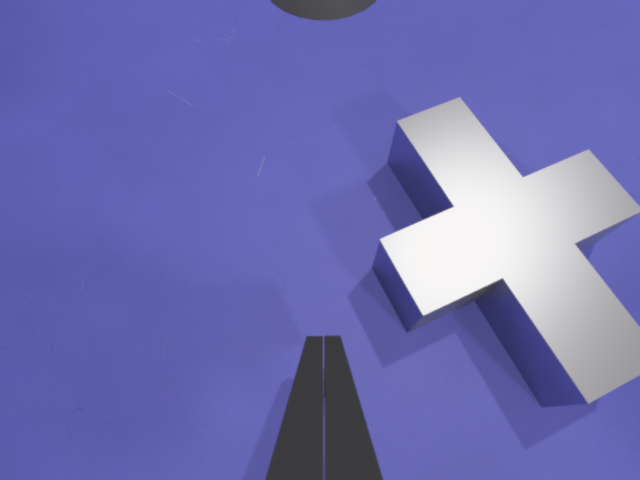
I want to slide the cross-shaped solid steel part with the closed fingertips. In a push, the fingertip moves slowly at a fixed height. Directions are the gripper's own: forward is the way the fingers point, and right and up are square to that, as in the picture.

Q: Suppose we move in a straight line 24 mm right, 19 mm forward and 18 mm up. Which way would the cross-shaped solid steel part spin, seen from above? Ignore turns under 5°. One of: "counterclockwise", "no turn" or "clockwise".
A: clockwise

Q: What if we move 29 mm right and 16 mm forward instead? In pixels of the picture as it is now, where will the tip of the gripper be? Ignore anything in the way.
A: (431, 314)

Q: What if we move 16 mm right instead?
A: (393, 353)

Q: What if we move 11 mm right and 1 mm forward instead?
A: (370, 349)

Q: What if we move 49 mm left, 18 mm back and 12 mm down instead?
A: (86, 459)
